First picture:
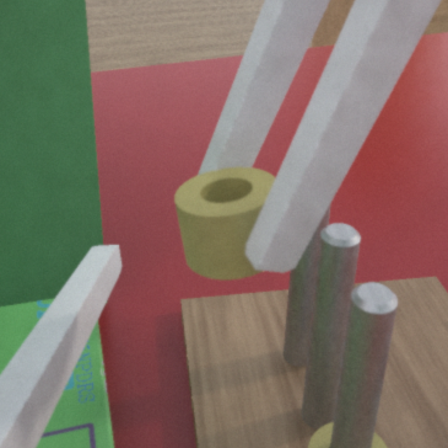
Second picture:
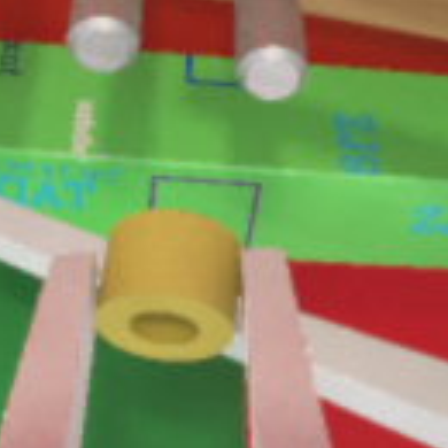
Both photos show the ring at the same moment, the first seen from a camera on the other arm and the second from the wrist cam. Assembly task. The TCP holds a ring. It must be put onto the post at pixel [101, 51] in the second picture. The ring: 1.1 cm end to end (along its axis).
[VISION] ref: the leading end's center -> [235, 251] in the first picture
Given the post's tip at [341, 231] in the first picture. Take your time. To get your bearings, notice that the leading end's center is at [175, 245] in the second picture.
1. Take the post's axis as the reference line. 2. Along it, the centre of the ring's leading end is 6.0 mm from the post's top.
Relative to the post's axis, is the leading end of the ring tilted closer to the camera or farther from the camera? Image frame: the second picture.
Closer
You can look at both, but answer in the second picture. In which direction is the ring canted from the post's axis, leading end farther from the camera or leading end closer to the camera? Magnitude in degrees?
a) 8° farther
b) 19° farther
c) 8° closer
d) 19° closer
c
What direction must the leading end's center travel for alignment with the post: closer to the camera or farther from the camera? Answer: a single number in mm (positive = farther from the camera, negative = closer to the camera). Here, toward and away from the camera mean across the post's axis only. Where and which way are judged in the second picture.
-23.2
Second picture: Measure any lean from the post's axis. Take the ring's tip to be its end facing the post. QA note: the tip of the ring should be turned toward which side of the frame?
Left
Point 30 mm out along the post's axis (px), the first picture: [360, 76]
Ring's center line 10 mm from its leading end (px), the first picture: [227, 194]
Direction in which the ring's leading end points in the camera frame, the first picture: [0.10, 0.91, 0.41]
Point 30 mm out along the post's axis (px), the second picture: [75, 281]
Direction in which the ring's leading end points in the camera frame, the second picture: [0.13, -0.77, 0.63]
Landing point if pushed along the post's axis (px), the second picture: [176, 206]
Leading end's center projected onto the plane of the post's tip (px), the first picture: [234, 282]
